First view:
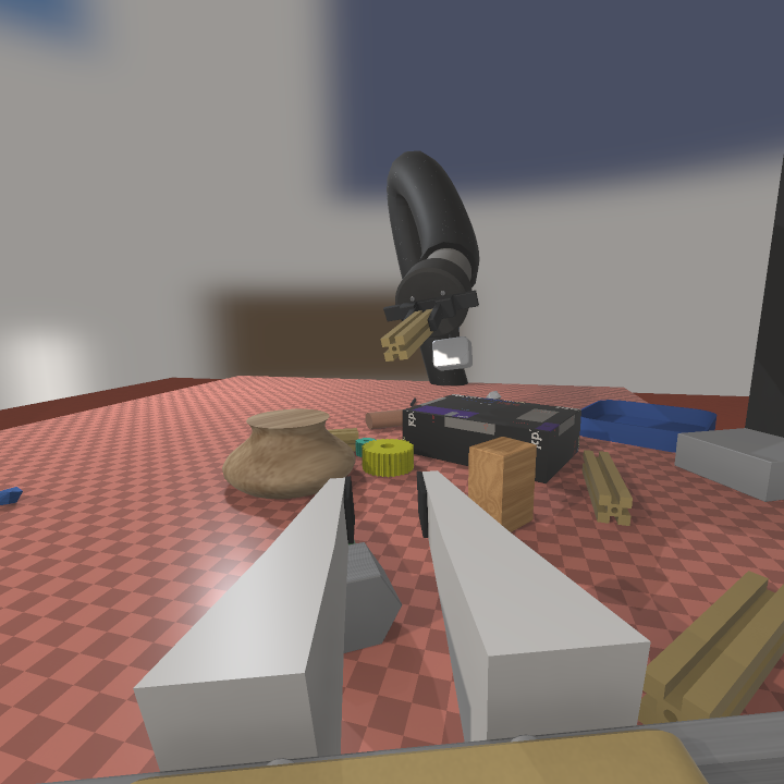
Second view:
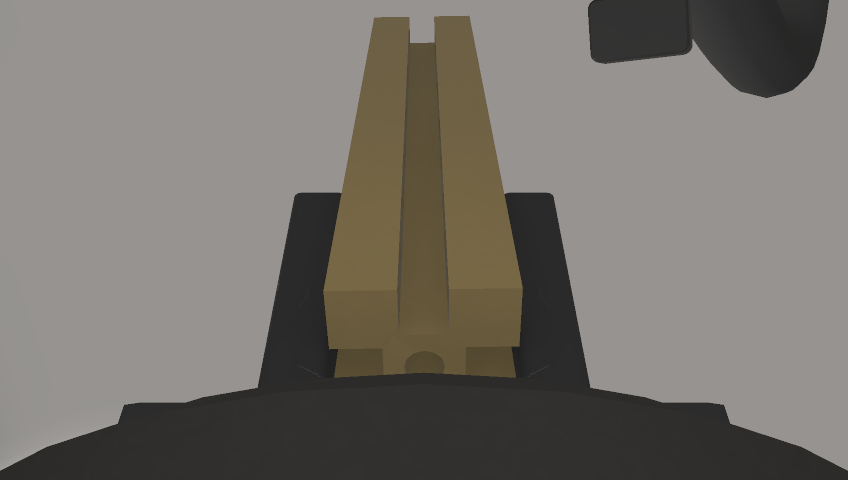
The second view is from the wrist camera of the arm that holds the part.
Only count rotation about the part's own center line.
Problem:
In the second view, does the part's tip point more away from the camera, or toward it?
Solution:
Away
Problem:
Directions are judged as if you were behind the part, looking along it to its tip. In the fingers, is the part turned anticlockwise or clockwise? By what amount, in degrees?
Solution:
1° anticlockwise
